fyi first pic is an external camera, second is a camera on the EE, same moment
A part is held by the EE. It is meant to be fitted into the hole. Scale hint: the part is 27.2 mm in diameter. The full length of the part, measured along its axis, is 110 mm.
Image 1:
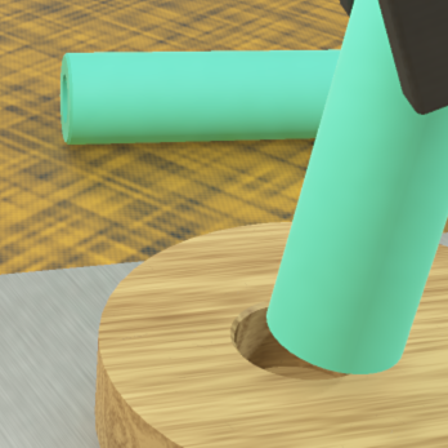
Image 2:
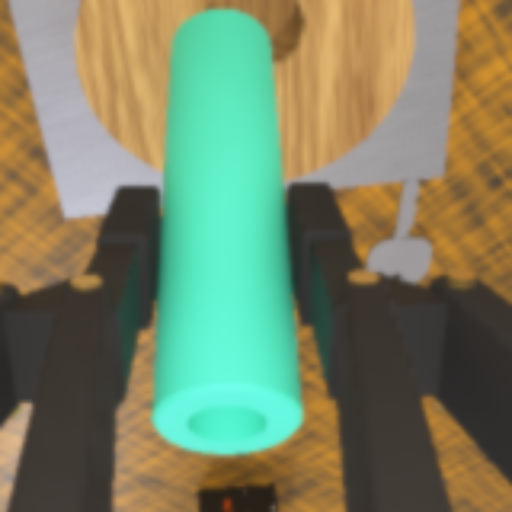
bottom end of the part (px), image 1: (335, 330)
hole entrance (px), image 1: (303, 337)
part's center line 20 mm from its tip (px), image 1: (362, 242)
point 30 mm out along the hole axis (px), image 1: (318, 203)
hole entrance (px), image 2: (254, 27)
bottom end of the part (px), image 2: (221, 50)
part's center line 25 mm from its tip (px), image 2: (222, 110)
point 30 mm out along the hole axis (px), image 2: (266, 81)
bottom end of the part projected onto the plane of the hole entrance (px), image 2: (219, 37)
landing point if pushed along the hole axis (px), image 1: (331, 363)

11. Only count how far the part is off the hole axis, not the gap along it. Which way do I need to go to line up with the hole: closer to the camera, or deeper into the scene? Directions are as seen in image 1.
Deeper into the scene.

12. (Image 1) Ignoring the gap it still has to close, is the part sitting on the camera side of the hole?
Yes

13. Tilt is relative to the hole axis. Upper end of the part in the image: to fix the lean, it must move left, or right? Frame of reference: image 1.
left

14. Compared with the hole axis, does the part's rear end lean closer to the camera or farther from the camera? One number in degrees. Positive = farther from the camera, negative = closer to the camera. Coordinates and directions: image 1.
-0.3

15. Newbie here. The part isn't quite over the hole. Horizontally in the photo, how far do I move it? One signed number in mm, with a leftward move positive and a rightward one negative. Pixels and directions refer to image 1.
+6.0 mm

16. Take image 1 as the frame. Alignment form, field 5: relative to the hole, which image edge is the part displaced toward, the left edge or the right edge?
Right edge

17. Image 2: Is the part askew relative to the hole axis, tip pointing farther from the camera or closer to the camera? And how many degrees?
7.6° closer

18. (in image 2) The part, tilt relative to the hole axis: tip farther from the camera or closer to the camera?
closer

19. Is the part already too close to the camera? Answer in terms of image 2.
No

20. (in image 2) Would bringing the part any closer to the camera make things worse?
No
